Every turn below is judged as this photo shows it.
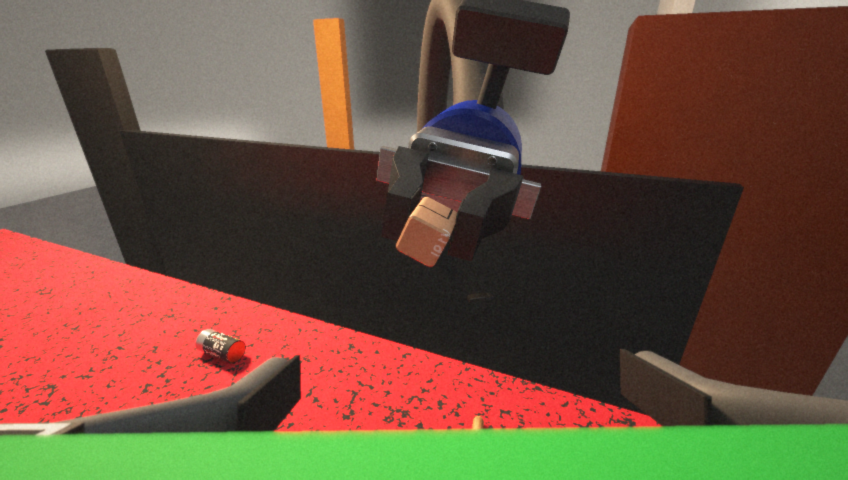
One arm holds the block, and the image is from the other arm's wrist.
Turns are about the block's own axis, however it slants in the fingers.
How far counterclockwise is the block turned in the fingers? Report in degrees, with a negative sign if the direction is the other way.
-14
